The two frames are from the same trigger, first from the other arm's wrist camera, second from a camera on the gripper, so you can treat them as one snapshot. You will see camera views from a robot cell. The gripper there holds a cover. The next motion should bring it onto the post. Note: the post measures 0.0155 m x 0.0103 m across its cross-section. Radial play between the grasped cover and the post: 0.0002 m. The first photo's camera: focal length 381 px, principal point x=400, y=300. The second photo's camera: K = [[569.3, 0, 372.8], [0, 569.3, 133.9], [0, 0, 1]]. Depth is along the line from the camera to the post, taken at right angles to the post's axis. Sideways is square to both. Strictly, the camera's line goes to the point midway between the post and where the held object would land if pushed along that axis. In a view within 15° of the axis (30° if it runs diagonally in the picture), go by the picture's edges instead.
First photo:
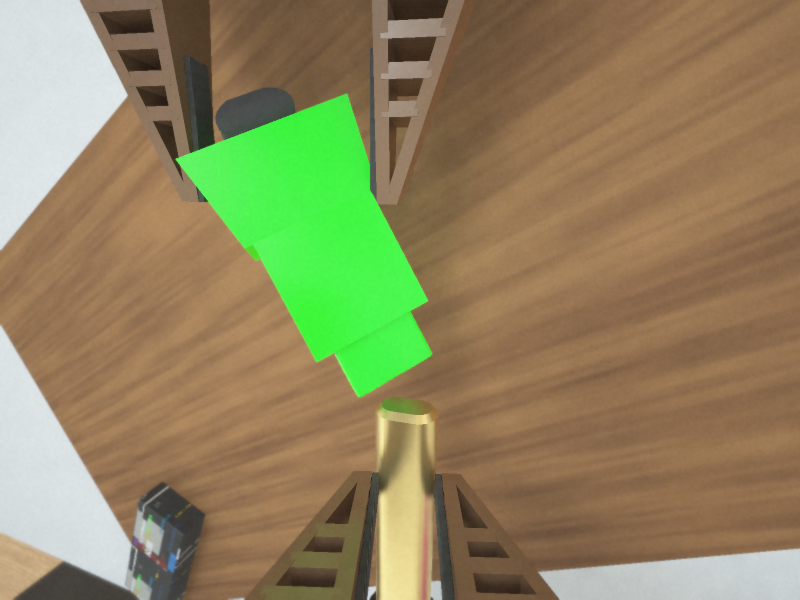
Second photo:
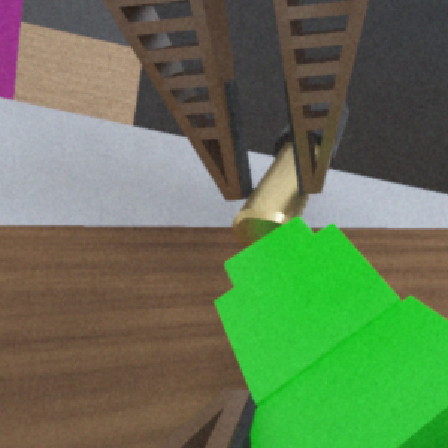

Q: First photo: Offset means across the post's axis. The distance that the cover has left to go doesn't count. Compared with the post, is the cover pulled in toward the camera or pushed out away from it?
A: Pushed out

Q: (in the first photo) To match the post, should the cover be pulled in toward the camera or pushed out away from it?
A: Pulled in

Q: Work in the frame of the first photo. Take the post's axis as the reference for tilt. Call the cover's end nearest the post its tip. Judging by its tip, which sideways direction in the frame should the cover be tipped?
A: Left

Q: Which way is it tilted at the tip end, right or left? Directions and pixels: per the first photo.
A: right

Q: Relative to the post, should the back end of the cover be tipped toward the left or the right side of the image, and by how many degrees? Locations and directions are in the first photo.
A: Toward the right side, 29 degrees

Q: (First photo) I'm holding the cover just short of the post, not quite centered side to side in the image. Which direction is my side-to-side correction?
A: Rightward.

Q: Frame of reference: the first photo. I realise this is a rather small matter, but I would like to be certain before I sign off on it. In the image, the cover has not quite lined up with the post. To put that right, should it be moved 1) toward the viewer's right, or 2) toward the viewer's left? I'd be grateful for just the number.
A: 1

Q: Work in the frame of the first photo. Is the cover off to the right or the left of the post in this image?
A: The left

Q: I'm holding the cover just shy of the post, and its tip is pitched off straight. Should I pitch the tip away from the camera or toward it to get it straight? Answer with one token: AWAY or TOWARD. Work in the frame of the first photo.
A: AWAY
